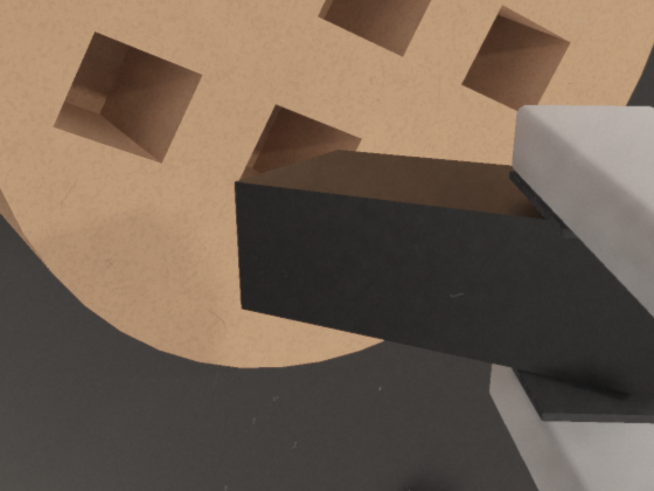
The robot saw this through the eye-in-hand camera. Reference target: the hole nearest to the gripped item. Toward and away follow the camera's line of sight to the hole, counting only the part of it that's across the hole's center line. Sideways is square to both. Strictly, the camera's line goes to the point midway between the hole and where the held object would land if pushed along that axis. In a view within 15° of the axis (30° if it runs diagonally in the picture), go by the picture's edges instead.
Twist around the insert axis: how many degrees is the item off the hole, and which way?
23.2°, counterclockwise
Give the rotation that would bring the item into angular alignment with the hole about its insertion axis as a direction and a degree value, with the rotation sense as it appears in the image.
clockwise 23.2 deg
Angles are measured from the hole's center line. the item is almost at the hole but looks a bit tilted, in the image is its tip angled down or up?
its tip is angled down.
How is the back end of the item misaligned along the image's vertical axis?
Tilted up
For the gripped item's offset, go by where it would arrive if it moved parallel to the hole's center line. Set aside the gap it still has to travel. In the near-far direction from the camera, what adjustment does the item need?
Move it farther from the camera.
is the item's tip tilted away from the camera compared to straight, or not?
no
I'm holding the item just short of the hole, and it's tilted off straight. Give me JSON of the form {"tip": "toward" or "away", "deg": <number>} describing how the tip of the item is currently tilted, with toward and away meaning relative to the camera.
{"tip": "toward", "deg": 8.0}
